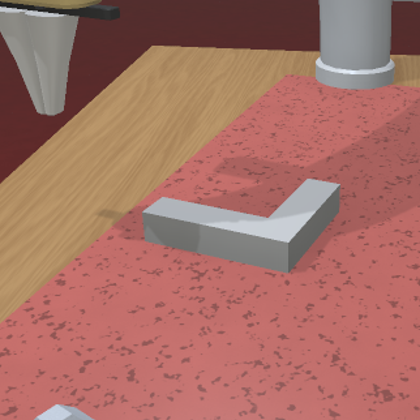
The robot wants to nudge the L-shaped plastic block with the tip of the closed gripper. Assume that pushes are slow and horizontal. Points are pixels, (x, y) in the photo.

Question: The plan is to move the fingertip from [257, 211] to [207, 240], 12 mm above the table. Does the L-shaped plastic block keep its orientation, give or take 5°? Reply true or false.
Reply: false
